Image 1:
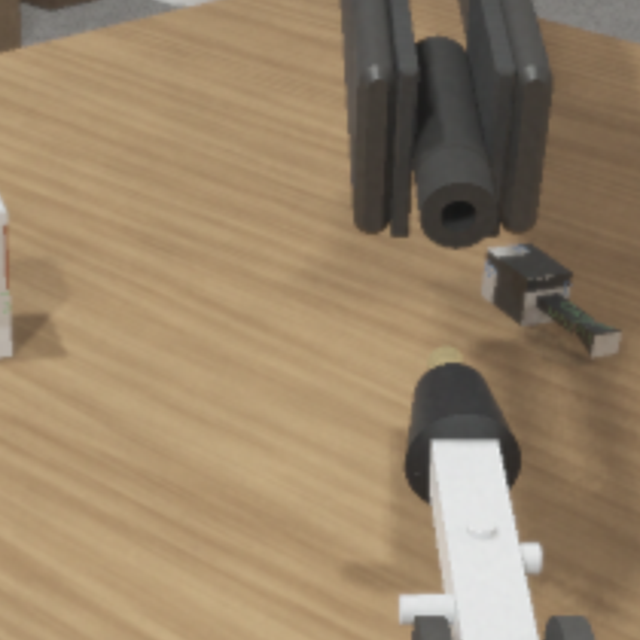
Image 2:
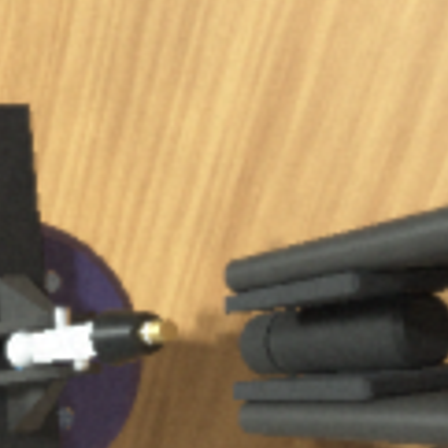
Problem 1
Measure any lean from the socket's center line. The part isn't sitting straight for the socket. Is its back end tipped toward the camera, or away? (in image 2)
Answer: Toward

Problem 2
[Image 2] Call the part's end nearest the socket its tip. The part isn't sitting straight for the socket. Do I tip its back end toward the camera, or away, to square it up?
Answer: Away

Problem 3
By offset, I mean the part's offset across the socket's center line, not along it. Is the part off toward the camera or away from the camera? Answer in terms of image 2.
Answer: toward the camera

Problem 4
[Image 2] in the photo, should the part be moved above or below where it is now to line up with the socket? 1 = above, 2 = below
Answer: 2

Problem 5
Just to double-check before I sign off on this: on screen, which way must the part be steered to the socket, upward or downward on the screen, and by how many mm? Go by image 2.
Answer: Downward, 3.9 mm

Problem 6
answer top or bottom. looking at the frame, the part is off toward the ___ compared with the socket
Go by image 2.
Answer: top
